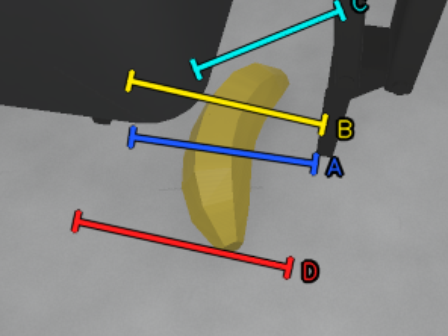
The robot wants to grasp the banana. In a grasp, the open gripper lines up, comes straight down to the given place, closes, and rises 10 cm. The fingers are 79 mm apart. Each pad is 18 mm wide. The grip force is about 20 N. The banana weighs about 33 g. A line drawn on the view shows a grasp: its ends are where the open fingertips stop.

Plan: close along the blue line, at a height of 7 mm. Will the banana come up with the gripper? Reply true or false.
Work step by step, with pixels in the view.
Open fingertips: (132, 137) and (314, 163)
Way in: clear.
The fingers overlap it by 17 mm from their tips.
Width at the pads: 27 mm
Once gripped, the pads press on it about 5° from head-on.
Weight: about 33 g
Center of mass: (231, 137), 6 mm horizontally from the middle of where it's gripped
The pads can hold that.
Answer: true
